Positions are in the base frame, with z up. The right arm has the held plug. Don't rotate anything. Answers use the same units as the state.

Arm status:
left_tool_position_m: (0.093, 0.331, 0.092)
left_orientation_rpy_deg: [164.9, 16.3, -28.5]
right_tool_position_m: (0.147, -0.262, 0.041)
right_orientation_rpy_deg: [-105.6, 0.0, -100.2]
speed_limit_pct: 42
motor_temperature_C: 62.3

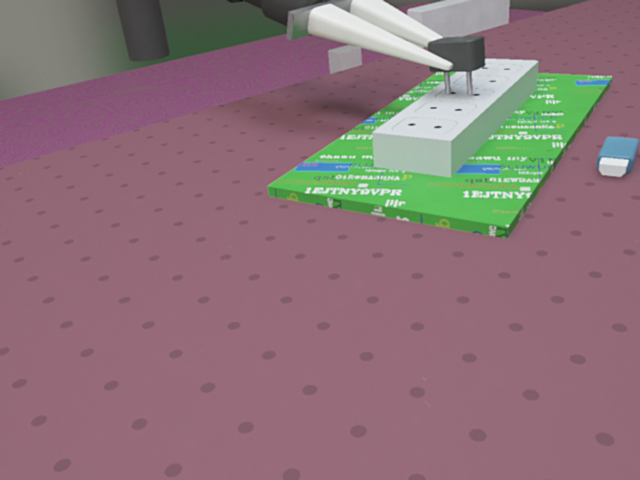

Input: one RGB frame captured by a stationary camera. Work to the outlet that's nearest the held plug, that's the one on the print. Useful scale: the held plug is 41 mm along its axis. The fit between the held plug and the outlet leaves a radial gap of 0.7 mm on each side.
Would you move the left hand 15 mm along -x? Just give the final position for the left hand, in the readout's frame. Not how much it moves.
(0.078, 0.331, 0.092)
